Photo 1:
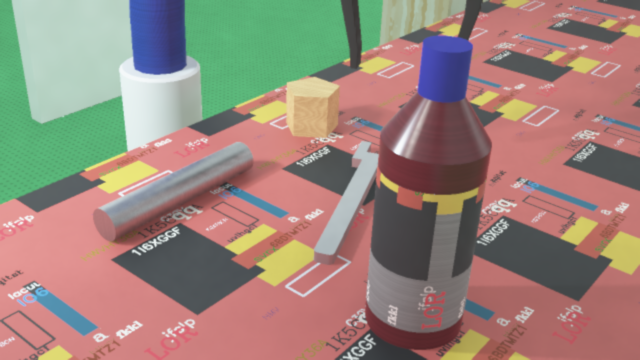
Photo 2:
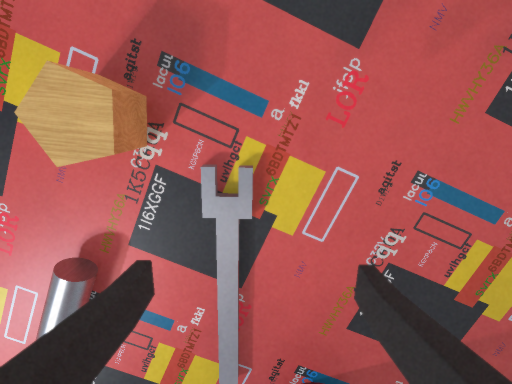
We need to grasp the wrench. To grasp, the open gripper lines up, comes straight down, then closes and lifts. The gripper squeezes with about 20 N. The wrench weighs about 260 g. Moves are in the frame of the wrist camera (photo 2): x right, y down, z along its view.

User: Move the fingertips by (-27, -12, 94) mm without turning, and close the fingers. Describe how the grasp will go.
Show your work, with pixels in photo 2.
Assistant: Open fingertips: (165, 221) and (272, 223)
Their height above the table: 3 mm
Way in: clear.
The fingers overlap it by 6 mm from their tips.
Width at the pads: 35 mm
Once gripped, the pads press on it head-on.
Weight: about 260 g
Center of mass: (228, 276), 47 mm horizontally from the middle of where it's gripped
The pads can hold that.
Answer: It's held firmly, and lifts cleanly.

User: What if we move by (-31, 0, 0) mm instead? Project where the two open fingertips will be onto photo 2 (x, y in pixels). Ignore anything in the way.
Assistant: (73, 278) and (276, 282)

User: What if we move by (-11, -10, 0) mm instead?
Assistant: (126, 252) and (328, 256)

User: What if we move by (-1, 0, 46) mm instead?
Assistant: (182, 251) and (323, 254)

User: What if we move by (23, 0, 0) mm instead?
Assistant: (211, 278) and (414, 282)

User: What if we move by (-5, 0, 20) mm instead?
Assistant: (158, 263) and (328, 267)

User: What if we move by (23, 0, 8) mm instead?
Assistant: (215, 272) and (403, 276)

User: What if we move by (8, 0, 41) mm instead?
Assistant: (197, 253) and (343, 256)
